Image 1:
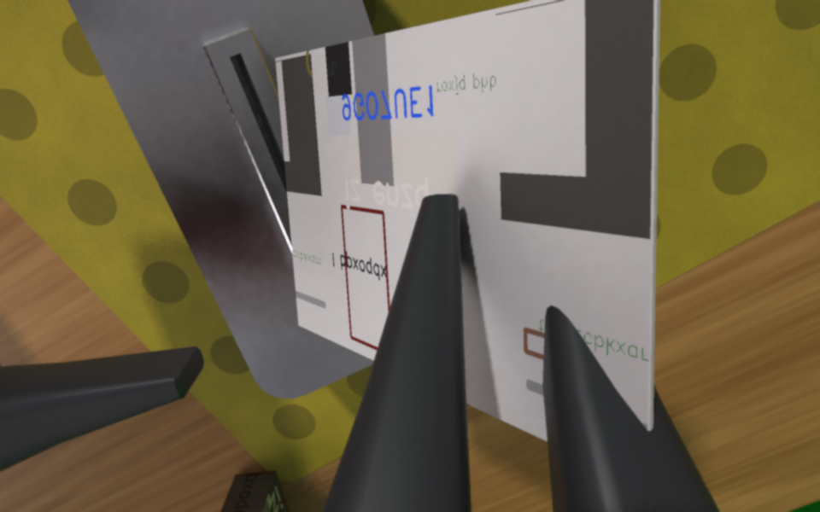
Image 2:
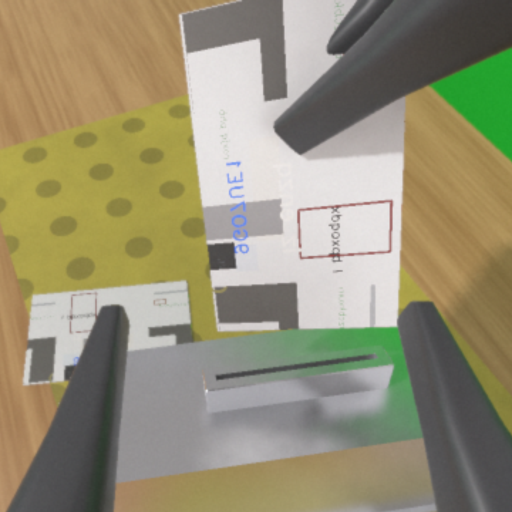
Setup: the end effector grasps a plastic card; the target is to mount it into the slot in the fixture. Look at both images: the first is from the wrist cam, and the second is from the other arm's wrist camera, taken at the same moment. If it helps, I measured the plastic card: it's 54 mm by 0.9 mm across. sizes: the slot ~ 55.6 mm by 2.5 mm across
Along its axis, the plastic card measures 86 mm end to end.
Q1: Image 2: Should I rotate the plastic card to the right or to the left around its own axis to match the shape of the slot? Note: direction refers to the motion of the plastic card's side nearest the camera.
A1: right
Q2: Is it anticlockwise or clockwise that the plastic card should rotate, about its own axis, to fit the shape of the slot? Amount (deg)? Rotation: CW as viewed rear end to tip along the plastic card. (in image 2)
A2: 19° anticlockwise
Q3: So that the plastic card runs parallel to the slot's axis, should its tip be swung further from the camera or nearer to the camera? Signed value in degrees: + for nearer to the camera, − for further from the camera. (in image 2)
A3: -19
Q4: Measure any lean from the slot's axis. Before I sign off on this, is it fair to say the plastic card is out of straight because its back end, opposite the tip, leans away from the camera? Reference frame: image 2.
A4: Yes
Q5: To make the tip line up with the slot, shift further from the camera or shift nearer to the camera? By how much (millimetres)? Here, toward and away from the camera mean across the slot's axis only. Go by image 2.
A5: 1.4 mm further
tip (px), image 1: (289, 196)
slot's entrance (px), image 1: (285, 175)
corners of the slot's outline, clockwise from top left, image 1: (229, 57), (240, 52), (333, 279), (324, 283)
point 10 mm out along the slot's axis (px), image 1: (290, 184)
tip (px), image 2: (302, 328)
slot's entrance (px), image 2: (297, 366)
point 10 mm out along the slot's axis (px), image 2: (299, 344)
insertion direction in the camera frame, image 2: [0.06, 0.75, 0.66]
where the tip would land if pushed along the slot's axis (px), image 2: (298, 369)
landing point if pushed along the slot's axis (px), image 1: (278, 178)
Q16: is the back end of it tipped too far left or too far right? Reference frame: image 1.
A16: right
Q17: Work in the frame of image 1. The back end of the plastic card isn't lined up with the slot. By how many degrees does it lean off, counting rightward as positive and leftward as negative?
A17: +19°
